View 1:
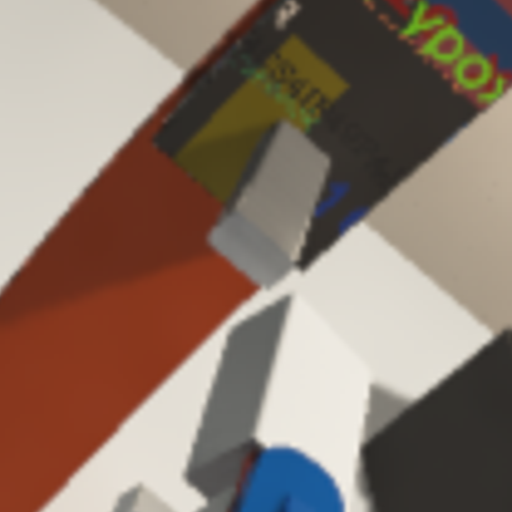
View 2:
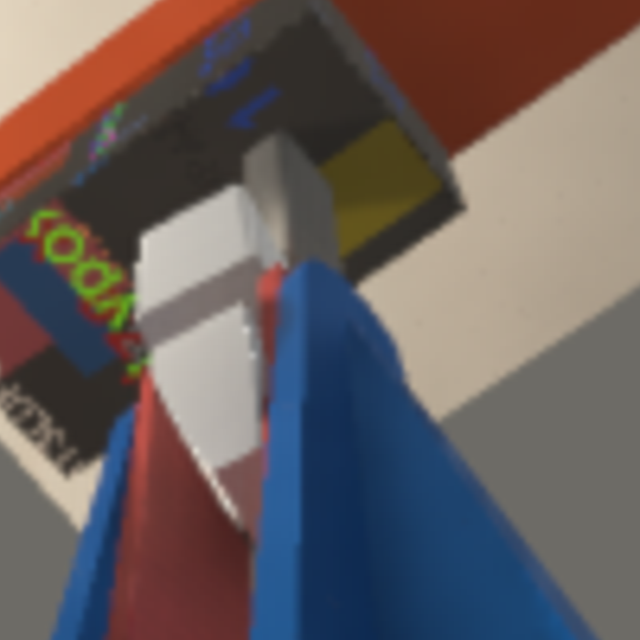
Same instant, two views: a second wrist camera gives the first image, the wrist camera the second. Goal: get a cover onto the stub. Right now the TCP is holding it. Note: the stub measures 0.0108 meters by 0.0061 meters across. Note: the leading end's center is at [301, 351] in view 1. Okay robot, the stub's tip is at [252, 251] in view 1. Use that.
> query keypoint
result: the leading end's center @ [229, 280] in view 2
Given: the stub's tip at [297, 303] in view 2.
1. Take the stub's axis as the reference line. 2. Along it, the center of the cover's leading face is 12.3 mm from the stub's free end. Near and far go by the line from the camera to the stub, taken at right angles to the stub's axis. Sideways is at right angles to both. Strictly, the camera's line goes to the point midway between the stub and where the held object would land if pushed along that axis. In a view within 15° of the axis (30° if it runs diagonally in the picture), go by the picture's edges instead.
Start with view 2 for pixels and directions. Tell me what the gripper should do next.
Tilt the cover's tail end 3.3° to the left and 9.0° away from the viewer, pivoting on its leading end. Twist it 9.6° anticlockwise, as seen from its tail end. Shift the cover 6.5 mm to the right and 8.5 mm away from the viewer. Then push it straight on.
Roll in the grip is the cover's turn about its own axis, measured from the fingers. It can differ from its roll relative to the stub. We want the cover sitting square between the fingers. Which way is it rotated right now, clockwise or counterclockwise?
Right now it's rotated clockwise, by 15.2°.
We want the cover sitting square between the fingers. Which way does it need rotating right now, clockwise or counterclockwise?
It needs rotating counterclockwise, by 15.2°.
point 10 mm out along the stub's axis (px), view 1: [237, 286]
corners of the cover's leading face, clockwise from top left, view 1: [227, 328], [294, 288], [375, 373], [308, 408]
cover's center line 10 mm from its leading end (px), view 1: [287, 406]
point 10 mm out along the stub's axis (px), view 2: [300, 349]
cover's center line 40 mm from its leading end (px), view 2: [254, 446]
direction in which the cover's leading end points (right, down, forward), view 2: [-0.06, -0.18, 0.98]
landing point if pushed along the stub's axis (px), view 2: [231, 227]
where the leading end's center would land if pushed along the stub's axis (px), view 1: [314, 303]
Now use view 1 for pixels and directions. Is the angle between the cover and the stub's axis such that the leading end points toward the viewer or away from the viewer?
toward
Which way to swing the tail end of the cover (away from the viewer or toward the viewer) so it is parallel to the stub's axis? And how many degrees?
toward, 9.5°
